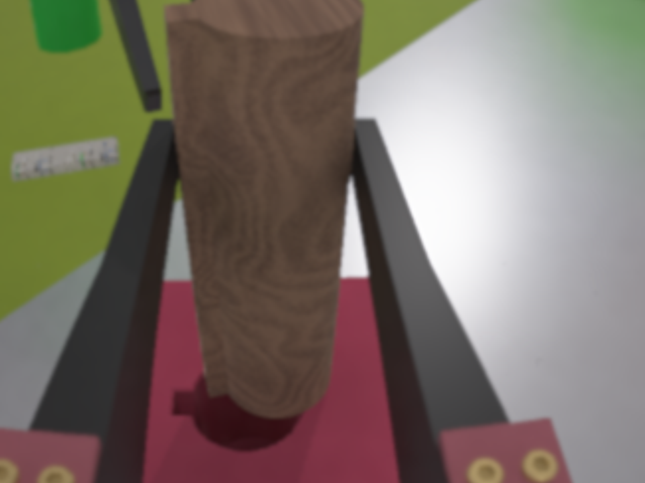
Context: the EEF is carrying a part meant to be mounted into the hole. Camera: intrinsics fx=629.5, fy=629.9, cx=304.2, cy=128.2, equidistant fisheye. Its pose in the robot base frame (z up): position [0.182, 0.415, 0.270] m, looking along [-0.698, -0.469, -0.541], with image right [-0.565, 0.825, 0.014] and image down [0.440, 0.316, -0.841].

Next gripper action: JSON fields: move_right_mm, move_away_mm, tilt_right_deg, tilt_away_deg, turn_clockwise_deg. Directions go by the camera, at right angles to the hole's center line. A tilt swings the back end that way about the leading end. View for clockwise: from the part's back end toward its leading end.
{"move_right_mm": -12.0, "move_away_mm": -11.8, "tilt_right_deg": -1, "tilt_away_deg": 0, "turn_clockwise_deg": 13}
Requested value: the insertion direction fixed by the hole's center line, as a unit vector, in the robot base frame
[0.00, 0.00, -1.00]
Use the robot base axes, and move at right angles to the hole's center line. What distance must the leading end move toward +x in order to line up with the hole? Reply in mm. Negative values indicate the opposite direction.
17
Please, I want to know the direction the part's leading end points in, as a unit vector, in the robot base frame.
[0.01, -0.01, -1.00]
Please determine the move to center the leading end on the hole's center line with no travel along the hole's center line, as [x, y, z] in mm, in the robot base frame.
[16.8, -1.6, 0.0]
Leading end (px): (276, 372)
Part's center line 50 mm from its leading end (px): (276, 282)
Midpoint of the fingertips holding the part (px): (264, 138)
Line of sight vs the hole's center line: 33°
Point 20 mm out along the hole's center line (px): (242, 370)
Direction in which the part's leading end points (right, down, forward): [-0.03, 0.84, 0.54]
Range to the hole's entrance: 23.4 cm
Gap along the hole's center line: 1 mm
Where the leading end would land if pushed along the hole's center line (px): (276, 373)
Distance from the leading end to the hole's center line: 17 mm
